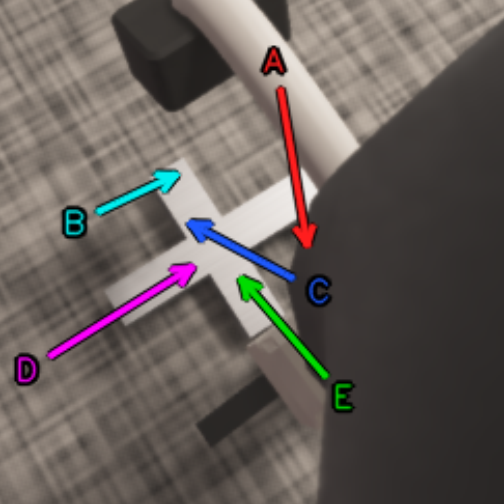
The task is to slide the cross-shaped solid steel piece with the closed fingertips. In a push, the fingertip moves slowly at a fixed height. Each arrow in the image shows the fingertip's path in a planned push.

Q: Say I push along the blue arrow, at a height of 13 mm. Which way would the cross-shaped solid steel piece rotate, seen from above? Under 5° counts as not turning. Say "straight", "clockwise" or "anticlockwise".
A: anticlockwise
